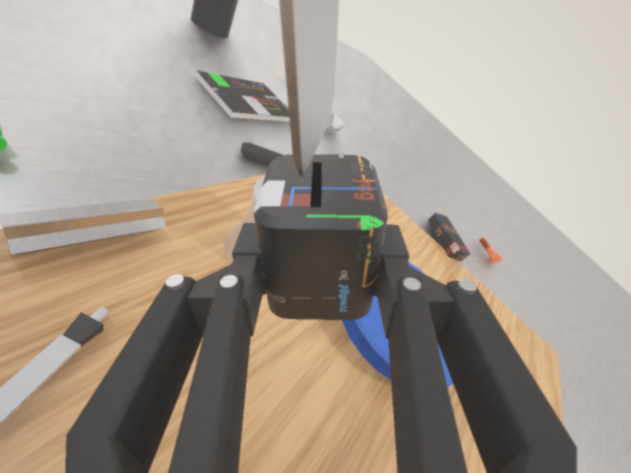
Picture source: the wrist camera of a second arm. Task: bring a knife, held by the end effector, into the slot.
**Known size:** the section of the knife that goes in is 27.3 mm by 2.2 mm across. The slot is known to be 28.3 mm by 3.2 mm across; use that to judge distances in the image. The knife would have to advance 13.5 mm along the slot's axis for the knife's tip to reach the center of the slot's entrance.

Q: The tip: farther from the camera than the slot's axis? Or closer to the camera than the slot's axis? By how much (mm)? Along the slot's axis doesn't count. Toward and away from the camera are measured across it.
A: closer, 5.2 mm

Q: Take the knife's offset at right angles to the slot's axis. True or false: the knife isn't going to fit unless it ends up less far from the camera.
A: False

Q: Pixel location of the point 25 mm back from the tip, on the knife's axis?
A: [315, 44]

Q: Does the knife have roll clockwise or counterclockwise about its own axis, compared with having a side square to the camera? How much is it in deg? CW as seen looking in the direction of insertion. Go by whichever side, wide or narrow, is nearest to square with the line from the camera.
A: clockwise, 18 degrees

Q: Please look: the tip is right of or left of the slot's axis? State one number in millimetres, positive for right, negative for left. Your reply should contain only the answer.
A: -0.3

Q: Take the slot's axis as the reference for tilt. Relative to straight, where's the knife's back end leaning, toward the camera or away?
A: It's leaning toward the camera.

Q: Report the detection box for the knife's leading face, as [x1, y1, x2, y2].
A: [299, 120, 329, 176]

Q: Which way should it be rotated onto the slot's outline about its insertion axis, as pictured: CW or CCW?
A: CCW

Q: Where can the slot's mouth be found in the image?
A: [316, 181]

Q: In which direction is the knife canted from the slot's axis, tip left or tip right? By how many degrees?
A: 0 degrees

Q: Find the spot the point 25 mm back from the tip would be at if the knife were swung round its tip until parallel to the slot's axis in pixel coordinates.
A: [315, 34]

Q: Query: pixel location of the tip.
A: [315, 146]

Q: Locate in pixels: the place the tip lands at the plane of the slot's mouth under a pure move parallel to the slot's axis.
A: [315, 190]

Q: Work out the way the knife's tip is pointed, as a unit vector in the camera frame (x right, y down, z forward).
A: [0.01, 0.56, 0.83]
